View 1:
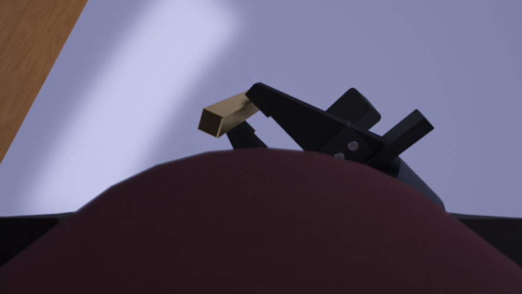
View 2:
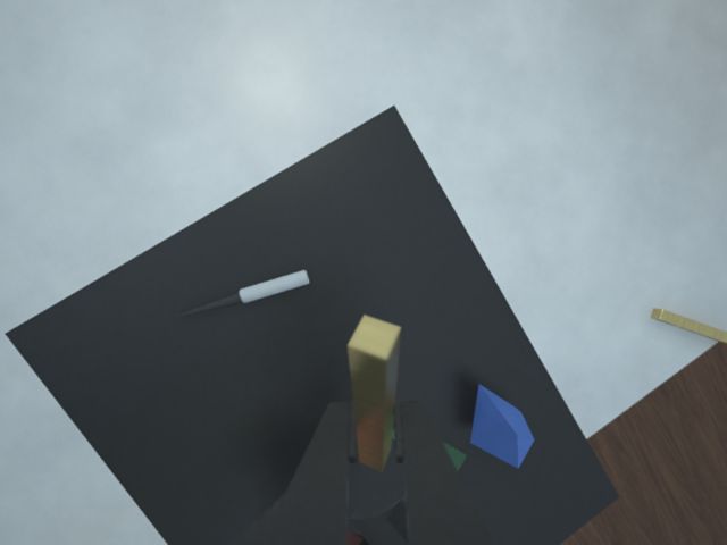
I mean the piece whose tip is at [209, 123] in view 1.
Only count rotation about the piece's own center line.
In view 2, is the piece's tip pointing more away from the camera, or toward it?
away
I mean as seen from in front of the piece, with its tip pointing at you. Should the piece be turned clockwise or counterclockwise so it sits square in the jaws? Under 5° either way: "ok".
clockwise
